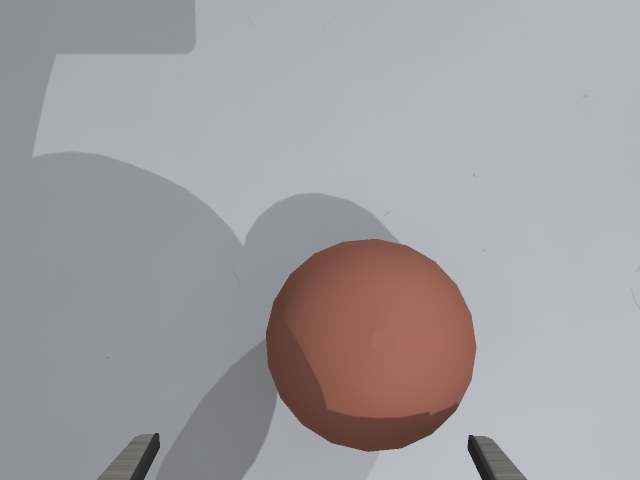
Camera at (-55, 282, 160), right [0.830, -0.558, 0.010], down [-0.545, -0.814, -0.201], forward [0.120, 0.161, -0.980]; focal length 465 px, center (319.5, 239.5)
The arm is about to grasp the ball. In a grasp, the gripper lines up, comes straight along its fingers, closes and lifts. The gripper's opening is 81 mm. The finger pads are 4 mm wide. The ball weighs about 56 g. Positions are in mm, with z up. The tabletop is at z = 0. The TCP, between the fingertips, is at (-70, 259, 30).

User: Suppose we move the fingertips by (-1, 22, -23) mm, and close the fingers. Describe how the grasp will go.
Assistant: A finger hits the ball on the way in.

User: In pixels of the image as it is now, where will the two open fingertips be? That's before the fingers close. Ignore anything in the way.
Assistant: (145, 364) and (400, 366)

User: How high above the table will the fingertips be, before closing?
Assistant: 7 mm

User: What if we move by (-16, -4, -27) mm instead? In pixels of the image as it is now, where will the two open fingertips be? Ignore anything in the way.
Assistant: (149, 463) and (406, 465)

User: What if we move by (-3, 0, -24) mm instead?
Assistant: (176, 428) and (435, 430)
